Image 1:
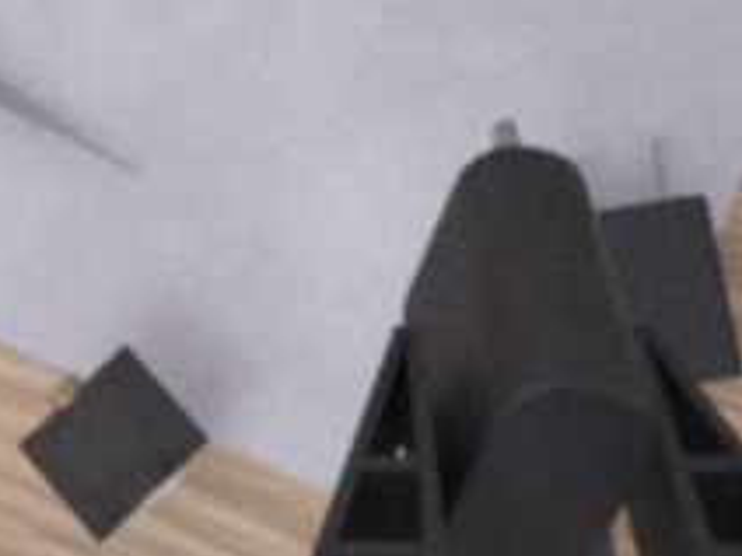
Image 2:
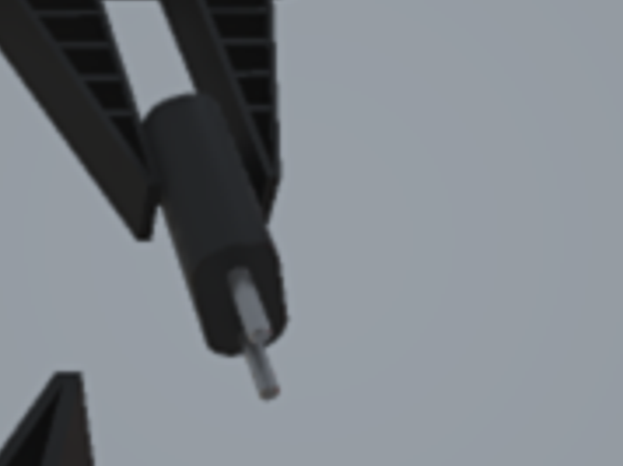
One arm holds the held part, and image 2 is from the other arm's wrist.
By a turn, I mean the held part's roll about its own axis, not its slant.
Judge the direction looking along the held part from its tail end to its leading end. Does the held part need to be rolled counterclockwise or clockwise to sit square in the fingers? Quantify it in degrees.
counterclockwise, 17 degrees
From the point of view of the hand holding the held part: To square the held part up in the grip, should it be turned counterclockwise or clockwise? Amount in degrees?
counterclockwise, 17 degrees
